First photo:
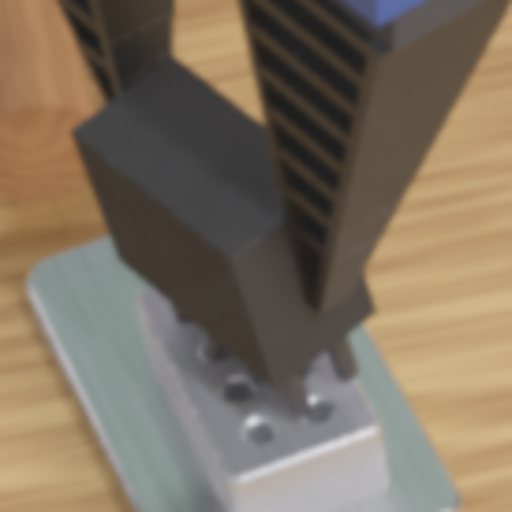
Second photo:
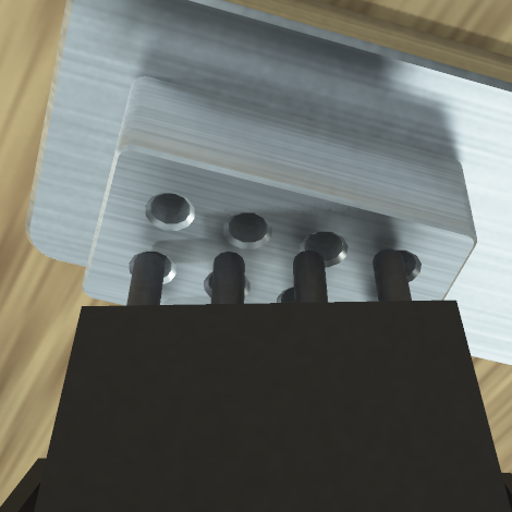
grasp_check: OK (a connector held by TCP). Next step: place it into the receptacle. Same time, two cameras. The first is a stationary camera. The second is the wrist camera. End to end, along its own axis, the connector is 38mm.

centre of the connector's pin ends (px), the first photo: [266, 343]
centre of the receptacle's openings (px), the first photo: [255, 358]
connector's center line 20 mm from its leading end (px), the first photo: [232, 245]
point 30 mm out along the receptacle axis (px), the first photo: [225, 202]
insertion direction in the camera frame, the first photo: [0.04, 0.65, 0.76]
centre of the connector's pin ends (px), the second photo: [269, 294]
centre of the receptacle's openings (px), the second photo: [274, 268]
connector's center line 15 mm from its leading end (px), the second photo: [270, 399]
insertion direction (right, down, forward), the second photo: [0.02, -0.65, 0.76]
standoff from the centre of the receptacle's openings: 2.1 mm
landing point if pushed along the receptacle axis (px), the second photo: [269, 280]
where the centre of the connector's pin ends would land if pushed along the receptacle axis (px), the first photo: [268, 353]

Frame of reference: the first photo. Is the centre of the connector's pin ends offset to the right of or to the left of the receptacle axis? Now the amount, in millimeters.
right, 1.8 mm

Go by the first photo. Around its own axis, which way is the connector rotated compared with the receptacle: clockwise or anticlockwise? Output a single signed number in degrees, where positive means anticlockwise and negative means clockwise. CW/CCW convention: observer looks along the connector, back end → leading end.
18

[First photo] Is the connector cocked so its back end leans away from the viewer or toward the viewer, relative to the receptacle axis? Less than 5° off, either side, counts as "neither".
neither

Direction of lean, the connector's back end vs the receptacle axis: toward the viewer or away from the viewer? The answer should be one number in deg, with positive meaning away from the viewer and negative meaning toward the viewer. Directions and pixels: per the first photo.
-1

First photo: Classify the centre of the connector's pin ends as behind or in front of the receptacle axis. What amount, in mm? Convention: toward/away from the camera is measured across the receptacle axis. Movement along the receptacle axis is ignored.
behind, 0.5 mm

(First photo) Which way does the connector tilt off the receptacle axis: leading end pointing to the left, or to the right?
right

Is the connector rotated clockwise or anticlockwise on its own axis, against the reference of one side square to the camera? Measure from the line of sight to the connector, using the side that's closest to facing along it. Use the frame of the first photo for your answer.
anticlockwise

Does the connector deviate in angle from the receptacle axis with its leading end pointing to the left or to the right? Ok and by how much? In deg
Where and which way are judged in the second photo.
left, 2°

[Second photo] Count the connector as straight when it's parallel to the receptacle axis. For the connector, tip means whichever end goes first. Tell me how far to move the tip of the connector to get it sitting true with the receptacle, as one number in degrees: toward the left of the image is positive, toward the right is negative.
-2°
